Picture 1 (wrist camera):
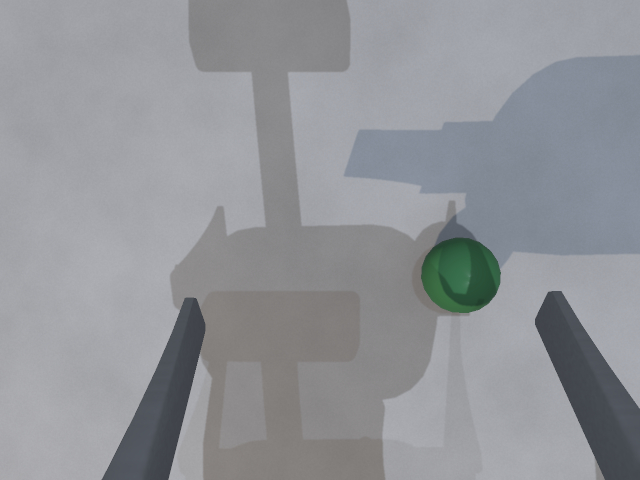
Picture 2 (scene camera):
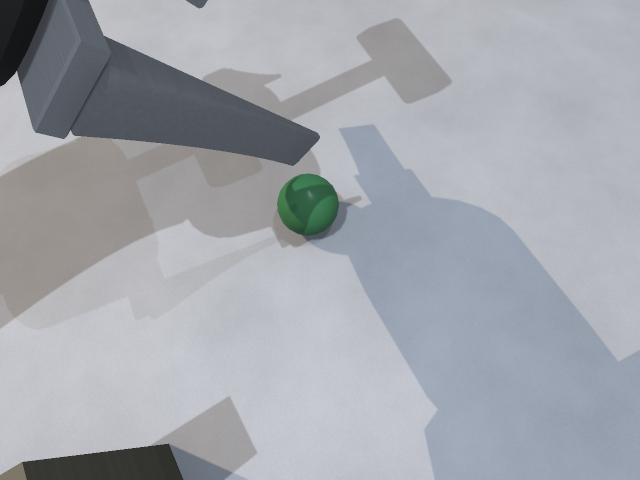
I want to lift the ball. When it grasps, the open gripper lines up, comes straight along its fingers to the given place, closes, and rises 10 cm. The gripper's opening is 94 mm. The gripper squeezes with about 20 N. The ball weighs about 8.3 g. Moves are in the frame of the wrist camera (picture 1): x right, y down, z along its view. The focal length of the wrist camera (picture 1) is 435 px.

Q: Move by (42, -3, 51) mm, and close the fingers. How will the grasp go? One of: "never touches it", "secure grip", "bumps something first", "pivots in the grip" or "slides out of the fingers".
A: secure grip

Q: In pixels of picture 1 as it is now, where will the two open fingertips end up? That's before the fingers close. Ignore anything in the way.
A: (341, 283) and (582, 278)

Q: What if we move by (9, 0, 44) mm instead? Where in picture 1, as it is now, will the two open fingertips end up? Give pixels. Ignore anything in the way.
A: (255, 292) and (504, 288)

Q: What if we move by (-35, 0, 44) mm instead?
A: (140, 292) and (388, 288)
